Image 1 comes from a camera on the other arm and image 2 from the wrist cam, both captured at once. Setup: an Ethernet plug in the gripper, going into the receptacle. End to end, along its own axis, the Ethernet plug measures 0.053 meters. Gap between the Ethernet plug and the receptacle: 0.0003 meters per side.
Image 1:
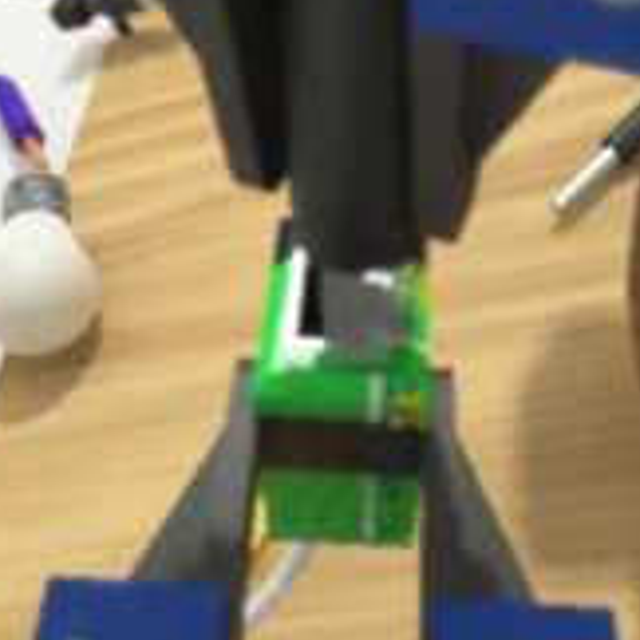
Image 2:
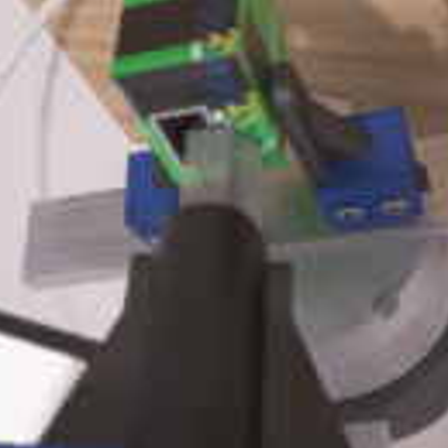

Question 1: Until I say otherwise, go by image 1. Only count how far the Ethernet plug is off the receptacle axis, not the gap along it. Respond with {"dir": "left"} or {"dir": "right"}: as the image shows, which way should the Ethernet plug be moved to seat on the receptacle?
{"dir": "left"}
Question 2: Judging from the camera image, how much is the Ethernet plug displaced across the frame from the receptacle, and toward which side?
3.2 mm toward the right
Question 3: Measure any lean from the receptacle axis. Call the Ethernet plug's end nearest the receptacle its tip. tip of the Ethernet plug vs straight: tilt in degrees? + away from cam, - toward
-3°
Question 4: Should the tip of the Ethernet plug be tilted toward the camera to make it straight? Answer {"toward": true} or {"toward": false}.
{"toward": false}
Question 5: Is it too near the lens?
Yes
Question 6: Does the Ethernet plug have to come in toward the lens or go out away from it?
out
